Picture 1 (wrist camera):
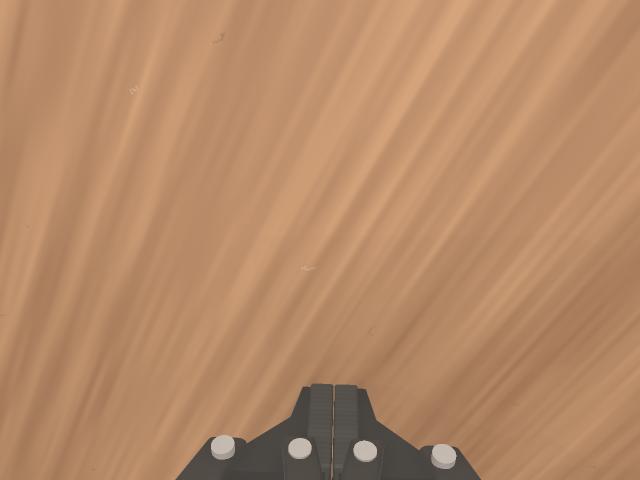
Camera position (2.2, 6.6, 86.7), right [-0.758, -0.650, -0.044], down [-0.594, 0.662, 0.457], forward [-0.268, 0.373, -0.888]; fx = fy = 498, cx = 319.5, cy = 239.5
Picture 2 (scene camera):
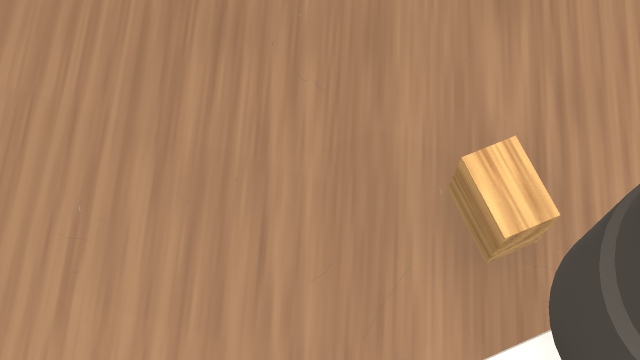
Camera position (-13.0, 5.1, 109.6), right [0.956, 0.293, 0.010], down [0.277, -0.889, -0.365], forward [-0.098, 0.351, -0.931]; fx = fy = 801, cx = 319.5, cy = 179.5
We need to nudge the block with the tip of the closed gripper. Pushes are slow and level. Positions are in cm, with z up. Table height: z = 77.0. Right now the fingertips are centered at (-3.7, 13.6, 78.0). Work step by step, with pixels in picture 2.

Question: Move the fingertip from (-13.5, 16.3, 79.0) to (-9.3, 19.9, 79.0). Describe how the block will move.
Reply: Center of mass: (500, 201)
Path: (381, 204) to (503, 155)
Looking along the push, its line passes 1.7 cm left of the center of mass.
Pushing on the left turns it clockwise.
Answer: It slides, and turns clockwise by about 75° (seen from above).
